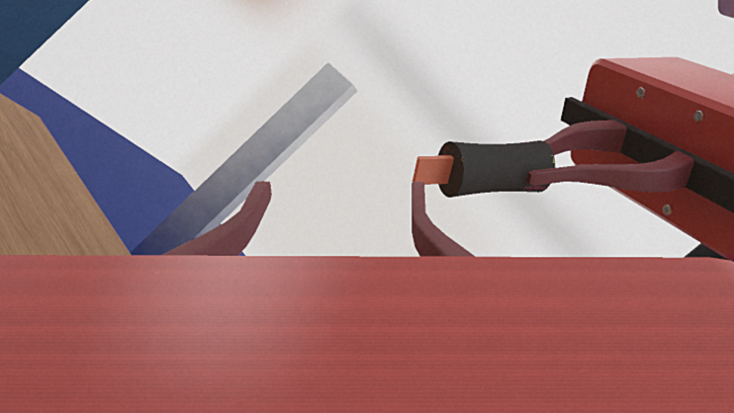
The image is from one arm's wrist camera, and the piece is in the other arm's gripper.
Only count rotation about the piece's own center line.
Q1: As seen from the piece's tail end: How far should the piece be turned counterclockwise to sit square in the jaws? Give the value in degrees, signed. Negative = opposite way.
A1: -6
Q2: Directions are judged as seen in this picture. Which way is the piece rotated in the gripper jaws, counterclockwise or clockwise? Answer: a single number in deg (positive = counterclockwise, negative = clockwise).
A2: -6
